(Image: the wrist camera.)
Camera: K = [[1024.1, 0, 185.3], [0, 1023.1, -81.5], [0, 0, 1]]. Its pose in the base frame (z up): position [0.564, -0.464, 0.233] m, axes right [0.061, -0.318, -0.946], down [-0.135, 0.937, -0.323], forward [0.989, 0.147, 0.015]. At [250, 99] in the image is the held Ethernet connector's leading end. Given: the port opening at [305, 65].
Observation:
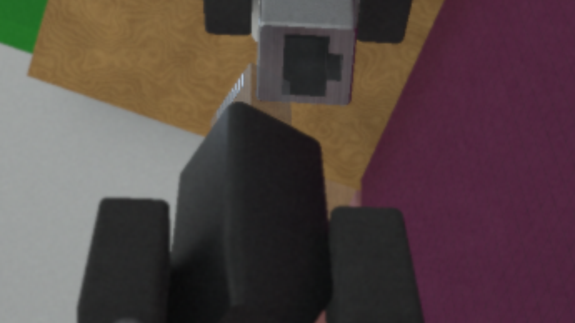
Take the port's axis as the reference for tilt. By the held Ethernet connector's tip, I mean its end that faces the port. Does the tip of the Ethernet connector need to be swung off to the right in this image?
Yes.
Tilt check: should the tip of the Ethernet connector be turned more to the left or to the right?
right
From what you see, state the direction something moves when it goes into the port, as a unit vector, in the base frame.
[0.92, -0.38, 0.08]
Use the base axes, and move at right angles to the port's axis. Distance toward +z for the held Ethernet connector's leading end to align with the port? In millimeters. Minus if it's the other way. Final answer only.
-7.8
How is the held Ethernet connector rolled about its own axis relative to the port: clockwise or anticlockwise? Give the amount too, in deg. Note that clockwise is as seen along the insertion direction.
clockwise, 29 degrees
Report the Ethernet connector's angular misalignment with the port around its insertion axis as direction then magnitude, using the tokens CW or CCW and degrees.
CW 29
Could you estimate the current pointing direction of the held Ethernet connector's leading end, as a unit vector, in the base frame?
[0.96, -0.25, 0.08]
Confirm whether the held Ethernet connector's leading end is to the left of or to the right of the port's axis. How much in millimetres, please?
left, 8.2 mm
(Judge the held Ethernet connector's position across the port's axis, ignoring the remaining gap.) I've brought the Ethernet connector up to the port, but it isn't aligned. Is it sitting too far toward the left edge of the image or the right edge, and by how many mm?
The left edge, 8.2 mm
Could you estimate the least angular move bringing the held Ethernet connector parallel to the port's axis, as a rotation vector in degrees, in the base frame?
[1, 0, -7]
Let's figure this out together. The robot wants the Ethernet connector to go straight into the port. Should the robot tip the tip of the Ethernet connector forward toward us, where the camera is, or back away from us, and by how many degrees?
Forward toward us, 7 degrees.
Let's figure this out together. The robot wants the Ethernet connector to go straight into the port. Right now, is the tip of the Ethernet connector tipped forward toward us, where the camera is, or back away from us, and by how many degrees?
Back away from us, 7 degrees.
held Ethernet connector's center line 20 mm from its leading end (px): [249, 184]
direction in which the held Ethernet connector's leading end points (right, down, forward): [0.06, -0.39, 0.92]
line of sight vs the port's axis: 38 degrees
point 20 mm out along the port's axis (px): [305, 156]
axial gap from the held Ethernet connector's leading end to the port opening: 8.8 mm
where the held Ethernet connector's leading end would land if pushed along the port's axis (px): [252, 62]
